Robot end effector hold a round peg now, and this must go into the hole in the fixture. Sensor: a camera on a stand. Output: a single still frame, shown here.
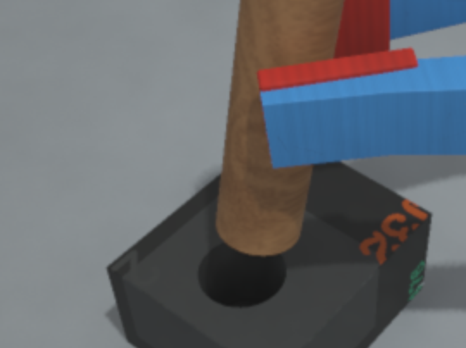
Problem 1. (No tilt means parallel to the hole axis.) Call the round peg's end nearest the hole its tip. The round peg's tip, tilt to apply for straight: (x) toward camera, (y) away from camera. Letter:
y

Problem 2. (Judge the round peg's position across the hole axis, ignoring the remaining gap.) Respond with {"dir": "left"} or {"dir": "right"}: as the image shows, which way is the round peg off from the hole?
{"dir": "right"}

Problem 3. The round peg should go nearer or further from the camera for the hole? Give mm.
Further, 2.7 mm.

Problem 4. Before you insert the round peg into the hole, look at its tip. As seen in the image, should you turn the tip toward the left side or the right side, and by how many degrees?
The right side, 9.7 degrees

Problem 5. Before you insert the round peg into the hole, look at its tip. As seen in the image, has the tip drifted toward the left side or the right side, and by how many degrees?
The left side, 9.7 degrees
